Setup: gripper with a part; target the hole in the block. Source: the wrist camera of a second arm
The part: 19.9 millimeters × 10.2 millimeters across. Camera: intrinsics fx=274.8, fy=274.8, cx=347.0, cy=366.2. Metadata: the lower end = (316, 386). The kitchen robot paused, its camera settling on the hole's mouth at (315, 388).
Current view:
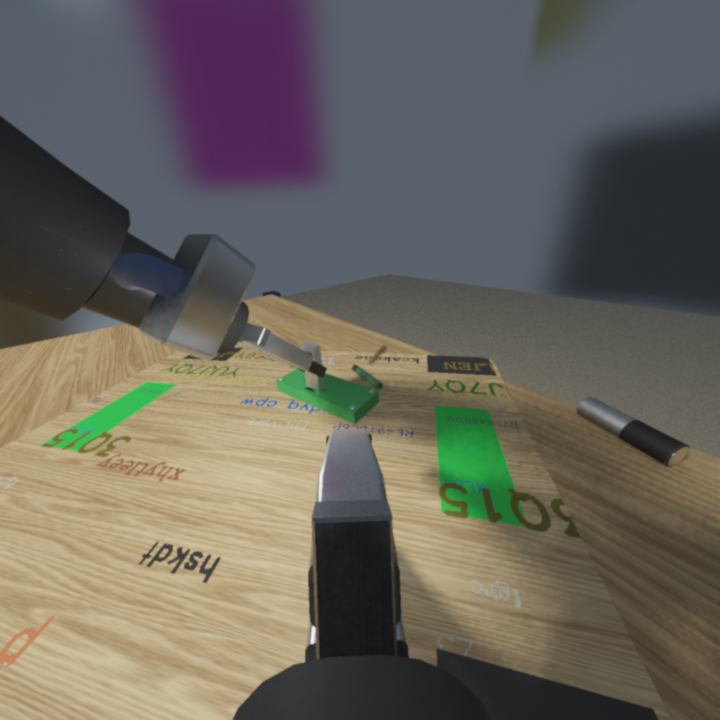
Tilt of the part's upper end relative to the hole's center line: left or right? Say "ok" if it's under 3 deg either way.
ok

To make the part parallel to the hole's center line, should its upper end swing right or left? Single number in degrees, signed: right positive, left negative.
0

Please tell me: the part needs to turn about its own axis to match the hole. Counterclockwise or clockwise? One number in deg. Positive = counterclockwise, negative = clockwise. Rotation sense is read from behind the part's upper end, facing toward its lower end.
1

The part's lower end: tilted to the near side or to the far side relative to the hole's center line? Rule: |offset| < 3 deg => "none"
none

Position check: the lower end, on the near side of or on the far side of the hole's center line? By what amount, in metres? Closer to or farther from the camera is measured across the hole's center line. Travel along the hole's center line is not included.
Can't tell exactly from this view: somewhere between 0.0040 m to the near side and 0.0060 m to the far side. A closer look or another angle would help.

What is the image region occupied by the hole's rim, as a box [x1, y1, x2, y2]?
[304, 383, 325, 393]

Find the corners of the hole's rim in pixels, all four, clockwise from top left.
(304, 388), (311, 383), (325, 388), (318, 393)

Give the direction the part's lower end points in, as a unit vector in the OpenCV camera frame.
[0.07, 0.88, 0.46]

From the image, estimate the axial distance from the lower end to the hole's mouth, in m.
0.0014

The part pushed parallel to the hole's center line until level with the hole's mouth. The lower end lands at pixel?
(316, 387)
